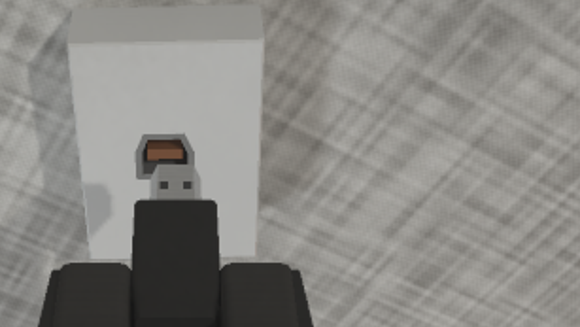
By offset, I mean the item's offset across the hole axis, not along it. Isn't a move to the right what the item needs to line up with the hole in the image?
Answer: No
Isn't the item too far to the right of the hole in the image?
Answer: Yes
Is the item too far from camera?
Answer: No
